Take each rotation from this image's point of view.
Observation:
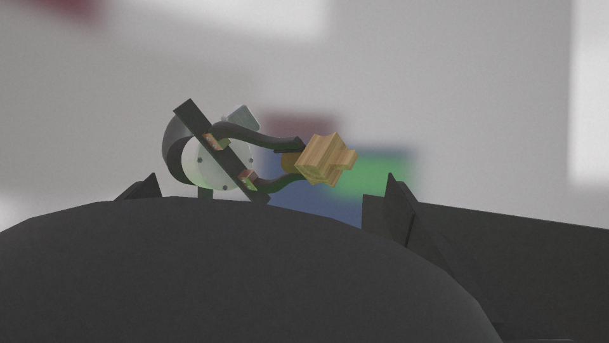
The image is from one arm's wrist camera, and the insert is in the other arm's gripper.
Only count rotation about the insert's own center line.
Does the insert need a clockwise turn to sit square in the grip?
yes
